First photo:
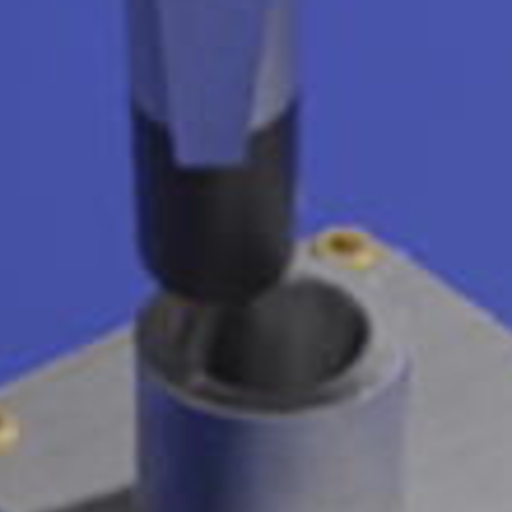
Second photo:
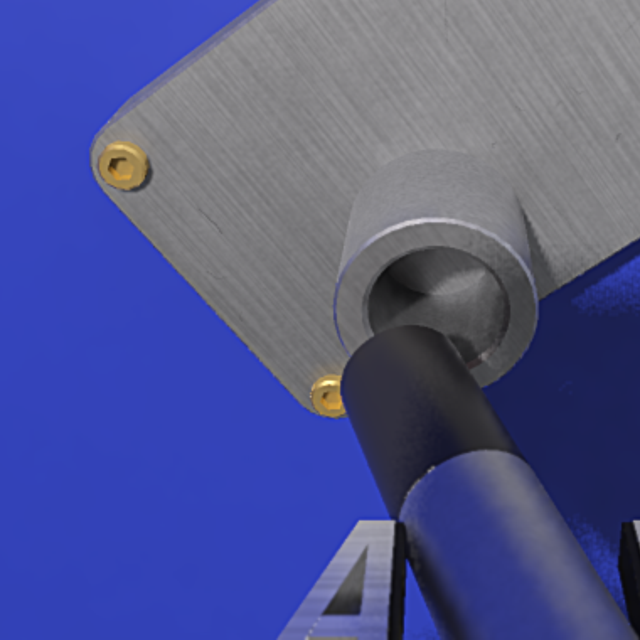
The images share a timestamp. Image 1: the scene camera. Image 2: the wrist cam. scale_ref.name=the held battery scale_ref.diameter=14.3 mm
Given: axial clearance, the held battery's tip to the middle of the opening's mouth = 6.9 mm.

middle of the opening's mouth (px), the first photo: [272, 330]
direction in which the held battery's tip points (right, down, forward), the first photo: [0.00, 0.55, 0.84]
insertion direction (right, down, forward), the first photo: [-0.01, 0.78, 0.62]
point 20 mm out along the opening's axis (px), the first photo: [273, 142]
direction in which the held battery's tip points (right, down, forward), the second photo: [-0.33, -0.42, 0.85]
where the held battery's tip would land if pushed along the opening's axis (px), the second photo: [402, 347]
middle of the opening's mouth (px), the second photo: [436, 313]
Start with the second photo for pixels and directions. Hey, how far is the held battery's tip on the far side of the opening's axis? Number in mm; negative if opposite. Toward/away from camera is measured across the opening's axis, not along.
5
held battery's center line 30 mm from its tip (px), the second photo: [491, 553]
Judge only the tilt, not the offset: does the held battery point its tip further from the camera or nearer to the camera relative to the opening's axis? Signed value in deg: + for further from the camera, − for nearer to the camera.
-1
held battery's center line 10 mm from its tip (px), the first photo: [215, 172]
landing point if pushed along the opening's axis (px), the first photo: [217, 304]
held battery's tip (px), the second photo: [400, 378]
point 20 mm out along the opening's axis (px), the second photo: [434, 407]
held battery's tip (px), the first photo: [217, 241]
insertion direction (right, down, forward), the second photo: [-0.02, -0.41, 0.91]
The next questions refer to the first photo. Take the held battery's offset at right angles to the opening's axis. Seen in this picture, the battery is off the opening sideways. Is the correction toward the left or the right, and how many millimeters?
Toward the right, 5 mm
